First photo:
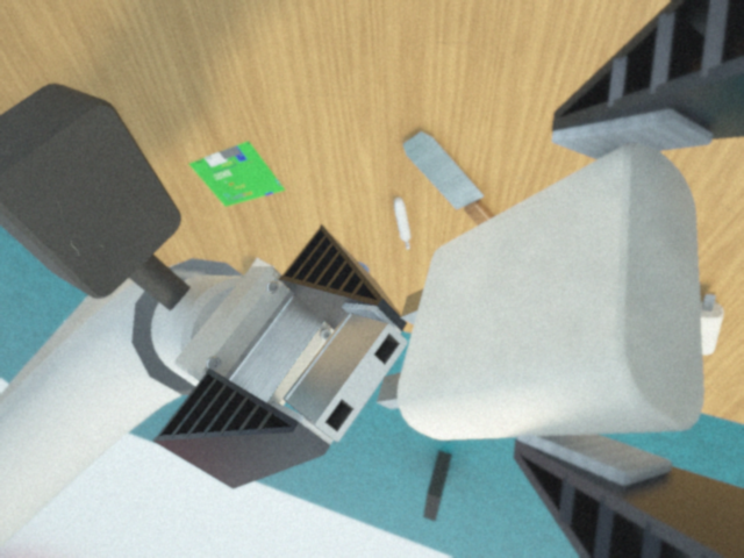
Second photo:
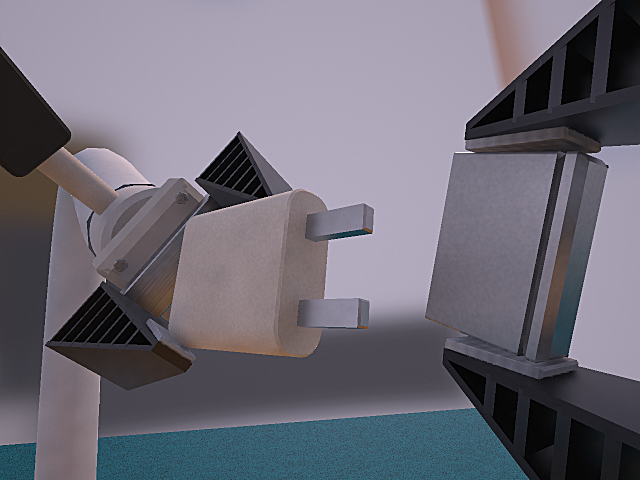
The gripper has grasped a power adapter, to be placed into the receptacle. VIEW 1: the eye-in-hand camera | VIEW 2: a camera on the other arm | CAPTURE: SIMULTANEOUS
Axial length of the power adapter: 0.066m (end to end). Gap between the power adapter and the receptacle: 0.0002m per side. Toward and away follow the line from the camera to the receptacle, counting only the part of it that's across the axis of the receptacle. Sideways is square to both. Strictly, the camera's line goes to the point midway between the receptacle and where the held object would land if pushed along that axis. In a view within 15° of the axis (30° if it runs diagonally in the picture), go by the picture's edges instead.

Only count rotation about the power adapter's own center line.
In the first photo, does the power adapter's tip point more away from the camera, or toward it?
Away

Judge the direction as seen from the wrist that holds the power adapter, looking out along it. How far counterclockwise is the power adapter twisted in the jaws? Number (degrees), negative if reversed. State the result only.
-23.8

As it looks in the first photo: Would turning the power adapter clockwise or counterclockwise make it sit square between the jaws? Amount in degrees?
Counterclockwise, 23.8°
